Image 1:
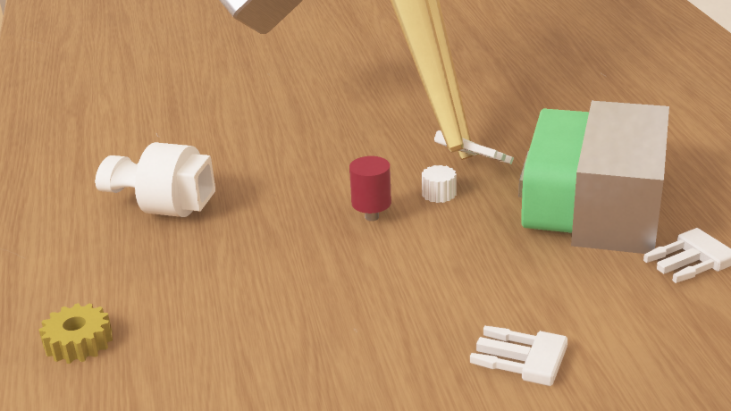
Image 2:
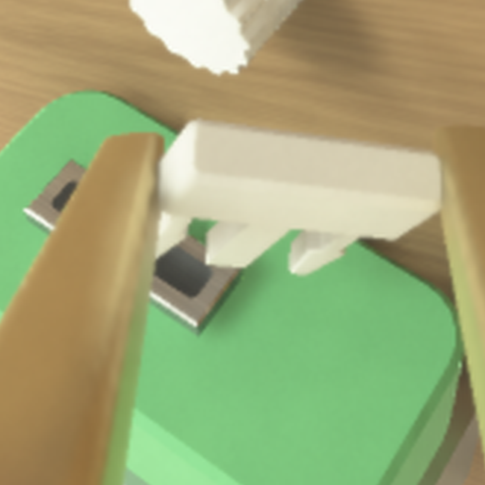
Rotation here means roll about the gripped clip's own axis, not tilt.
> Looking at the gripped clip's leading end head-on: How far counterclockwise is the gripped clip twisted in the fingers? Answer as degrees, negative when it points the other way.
2

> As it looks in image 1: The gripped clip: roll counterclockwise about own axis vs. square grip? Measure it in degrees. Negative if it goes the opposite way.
2
